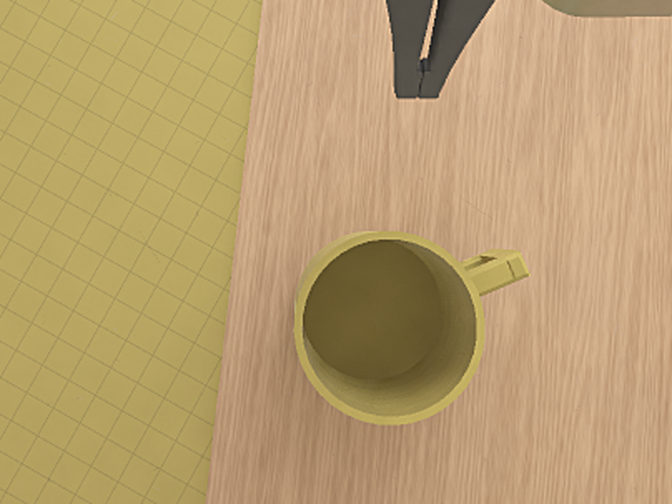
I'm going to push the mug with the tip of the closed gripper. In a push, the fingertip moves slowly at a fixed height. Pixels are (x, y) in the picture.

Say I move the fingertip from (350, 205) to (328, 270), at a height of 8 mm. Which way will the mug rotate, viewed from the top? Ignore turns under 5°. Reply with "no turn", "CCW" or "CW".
CCW
